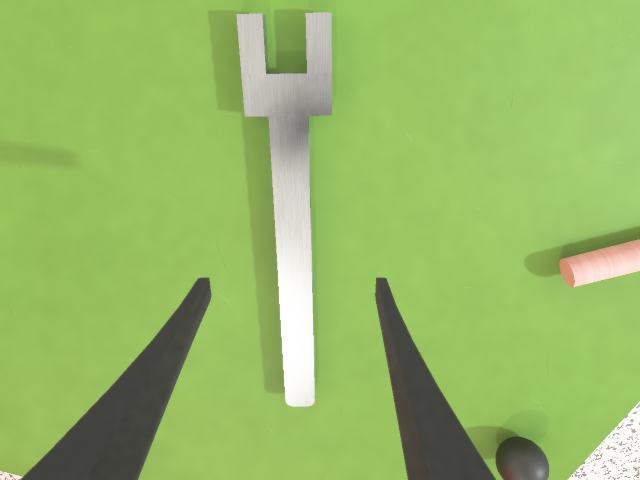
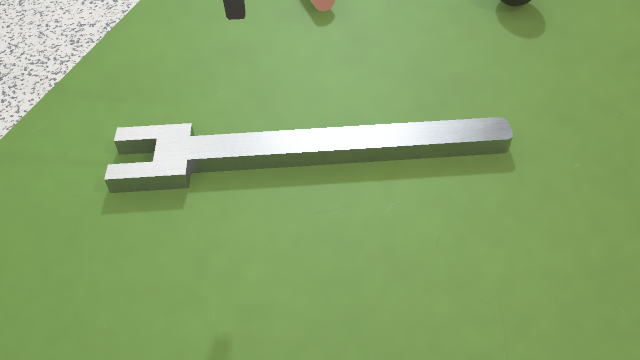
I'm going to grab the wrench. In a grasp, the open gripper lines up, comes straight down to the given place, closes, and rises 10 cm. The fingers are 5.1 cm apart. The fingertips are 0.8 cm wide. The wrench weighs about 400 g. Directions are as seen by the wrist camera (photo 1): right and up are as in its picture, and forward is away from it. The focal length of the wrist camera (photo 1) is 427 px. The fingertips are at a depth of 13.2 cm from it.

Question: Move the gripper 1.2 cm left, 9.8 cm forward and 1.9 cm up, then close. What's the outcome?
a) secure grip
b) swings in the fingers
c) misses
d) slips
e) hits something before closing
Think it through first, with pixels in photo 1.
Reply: Open fingertips: (234, 230) and (329, 230)
Their height above the table: 0.5 cm
Way in: clear.
The fingers overlap it by 0.6 cm from their tips.
Width at the pads: 1.7 cm
Once gripped, the pads press on it head-on.
Weight: about 400 g
Center of mass: (293, 226), 0.3 cm horizontally from the middle of where it's gripped
The pads can hold that.
Answer: a
